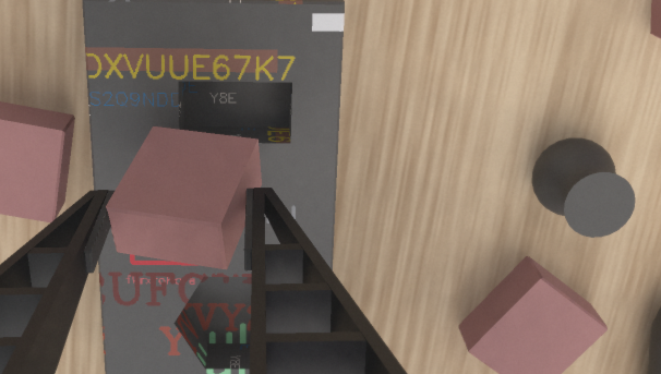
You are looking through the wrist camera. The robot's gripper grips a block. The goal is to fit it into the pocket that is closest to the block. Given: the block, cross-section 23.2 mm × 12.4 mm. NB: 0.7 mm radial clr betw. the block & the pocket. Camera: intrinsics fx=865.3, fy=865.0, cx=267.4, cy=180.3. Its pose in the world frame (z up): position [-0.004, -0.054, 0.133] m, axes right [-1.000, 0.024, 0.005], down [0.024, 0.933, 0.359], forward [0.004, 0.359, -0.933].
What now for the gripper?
Swing the block's rear end 12° to the right and 23° nearer to the camera, pivoting on its leading end. Move the block 4 mm to the right and 8 mm nearer to the camera. Then push it straight in.

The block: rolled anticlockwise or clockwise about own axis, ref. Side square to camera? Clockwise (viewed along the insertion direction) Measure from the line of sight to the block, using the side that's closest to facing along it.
Anticlockwise

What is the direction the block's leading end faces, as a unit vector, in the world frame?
[-0.27, -0.34, -0.90]

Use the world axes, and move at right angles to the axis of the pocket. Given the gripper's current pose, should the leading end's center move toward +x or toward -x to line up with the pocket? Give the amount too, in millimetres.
-x, 6 mm

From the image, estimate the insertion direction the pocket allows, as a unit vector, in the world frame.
[0.00, 0.00, -1.00]

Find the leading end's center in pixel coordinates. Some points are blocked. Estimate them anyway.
[208, 153]

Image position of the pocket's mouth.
[235, 112]

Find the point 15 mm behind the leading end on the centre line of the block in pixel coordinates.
[185, 200]

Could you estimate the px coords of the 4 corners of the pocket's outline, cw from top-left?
[178, 81], [292, 82], [290, 143], [179, 142]

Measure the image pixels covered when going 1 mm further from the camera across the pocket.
4.4

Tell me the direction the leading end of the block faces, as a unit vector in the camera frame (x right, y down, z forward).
[0.26, -0.65, 0.72]

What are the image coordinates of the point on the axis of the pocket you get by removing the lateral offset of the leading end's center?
[234, 122]

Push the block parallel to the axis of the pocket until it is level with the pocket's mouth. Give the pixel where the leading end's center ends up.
[210, 143]

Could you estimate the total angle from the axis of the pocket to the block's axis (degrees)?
26°
